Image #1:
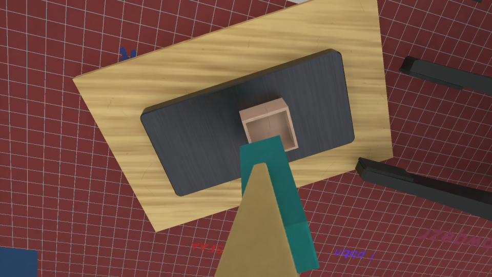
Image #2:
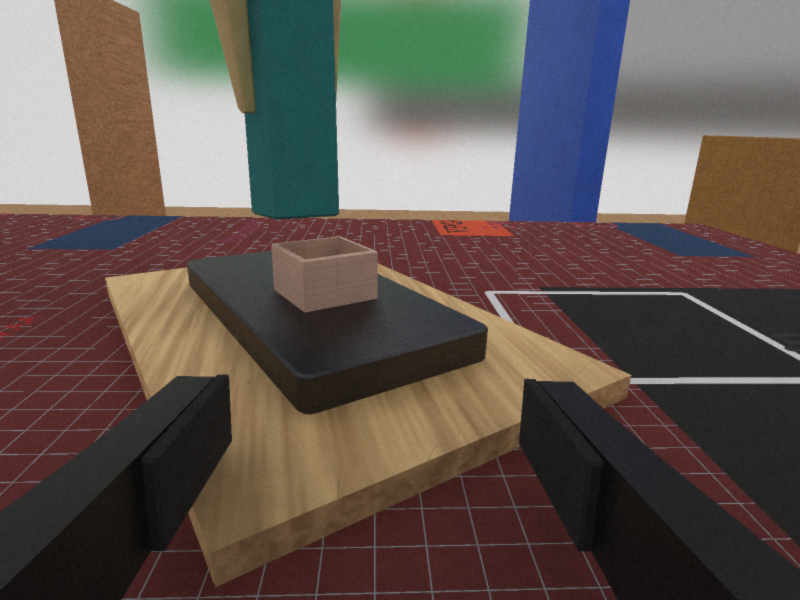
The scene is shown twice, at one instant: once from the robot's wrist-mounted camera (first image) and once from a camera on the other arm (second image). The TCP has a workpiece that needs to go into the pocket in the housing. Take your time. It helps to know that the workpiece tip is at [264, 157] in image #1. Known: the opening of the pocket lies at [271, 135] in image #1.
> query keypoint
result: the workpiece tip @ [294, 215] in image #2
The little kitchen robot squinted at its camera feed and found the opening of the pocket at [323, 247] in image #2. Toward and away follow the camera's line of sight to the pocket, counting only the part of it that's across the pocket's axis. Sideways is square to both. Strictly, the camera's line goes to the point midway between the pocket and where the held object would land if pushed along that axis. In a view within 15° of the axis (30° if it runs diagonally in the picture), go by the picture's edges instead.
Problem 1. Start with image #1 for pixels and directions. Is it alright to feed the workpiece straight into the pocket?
Not yet. Swing the workpiece's back end 4° right, pivoting on its tip. Move the workpiece 7.1 mm right and 5.5 mm toward the camera. Then guide it straight in.
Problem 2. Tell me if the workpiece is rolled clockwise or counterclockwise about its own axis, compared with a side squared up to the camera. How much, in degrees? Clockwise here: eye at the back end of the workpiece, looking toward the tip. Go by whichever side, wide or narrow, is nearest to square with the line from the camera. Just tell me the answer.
6° counterclockwise
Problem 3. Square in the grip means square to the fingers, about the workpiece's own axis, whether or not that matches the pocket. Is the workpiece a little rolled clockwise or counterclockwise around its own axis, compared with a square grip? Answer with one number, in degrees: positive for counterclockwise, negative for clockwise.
0
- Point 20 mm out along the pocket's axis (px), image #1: [279, 153]
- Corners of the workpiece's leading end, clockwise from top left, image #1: [241, 146], [278, 136], [286, 167], [252, 177]
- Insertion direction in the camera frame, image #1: [-0.11, -0.42, 0.90]
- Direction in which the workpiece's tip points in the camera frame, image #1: [-0.04, -0.42, 0.91]
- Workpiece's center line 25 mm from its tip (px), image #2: [290, 128]
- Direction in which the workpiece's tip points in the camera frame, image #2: [0.00, 0.97, 0.26]
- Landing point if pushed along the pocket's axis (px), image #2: [296, 244]
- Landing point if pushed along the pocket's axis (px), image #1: [261, 149]
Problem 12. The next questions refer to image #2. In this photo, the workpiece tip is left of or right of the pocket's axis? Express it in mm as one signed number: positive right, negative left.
-8.2
